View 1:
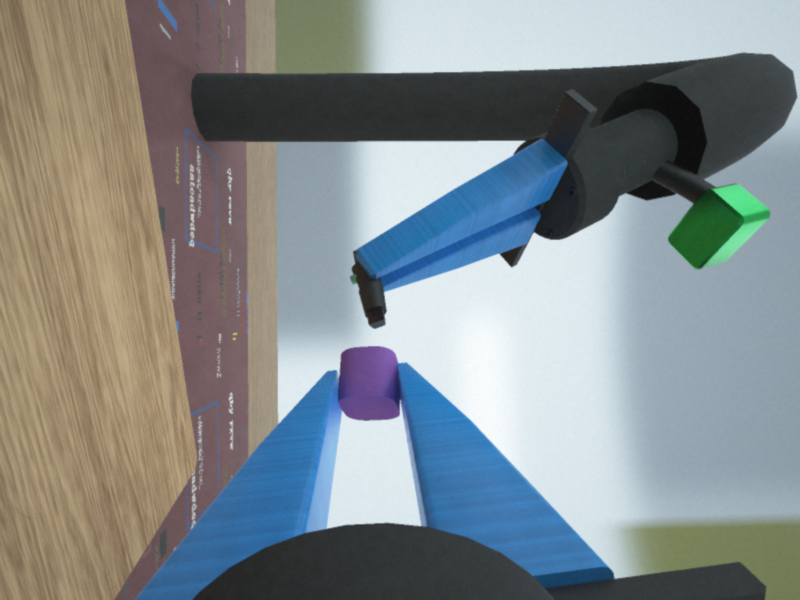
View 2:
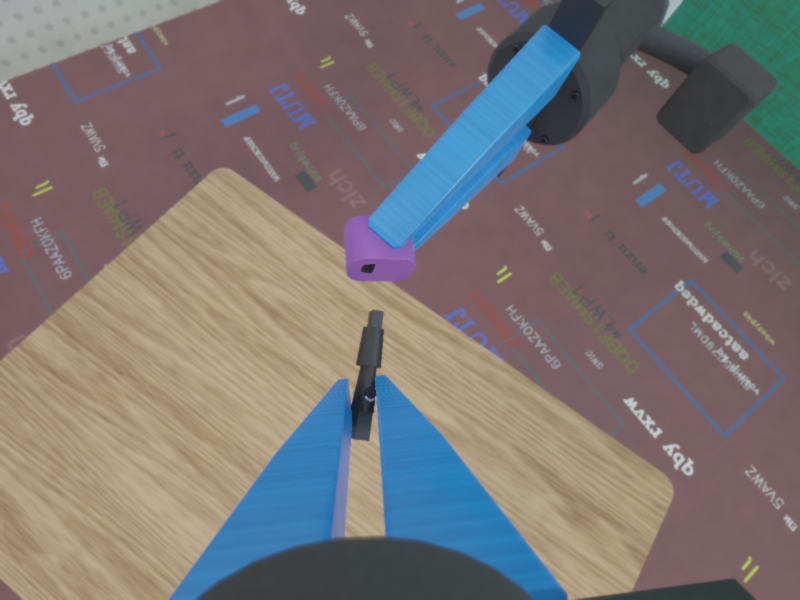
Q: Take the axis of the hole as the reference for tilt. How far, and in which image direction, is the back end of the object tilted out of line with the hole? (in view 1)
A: 10° to the left

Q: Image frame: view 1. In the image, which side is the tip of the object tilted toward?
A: Right

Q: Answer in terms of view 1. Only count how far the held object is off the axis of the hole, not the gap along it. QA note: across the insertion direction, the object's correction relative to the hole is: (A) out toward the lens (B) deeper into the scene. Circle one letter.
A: B

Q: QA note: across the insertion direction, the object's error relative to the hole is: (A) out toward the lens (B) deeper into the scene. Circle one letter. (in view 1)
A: A

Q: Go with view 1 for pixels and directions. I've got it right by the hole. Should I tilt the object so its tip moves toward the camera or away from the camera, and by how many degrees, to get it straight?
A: Tip away from the camera, 13°
